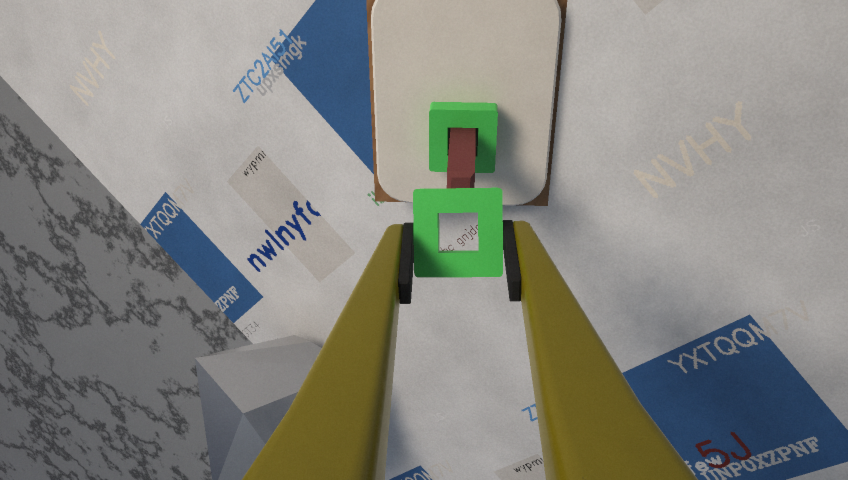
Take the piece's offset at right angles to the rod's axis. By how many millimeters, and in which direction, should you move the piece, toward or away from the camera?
0.8 mm away from the camera

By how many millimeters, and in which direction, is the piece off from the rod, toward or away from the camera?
0.8 mm toward the camera

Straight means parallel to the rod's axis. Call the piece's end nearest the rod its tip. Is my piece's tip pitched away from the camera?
Yes.

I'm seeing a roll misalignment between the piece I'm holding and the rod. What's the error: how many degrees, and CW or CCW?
2° CCW

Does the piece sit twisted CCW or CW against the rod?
It sits twisted 2° CCW.
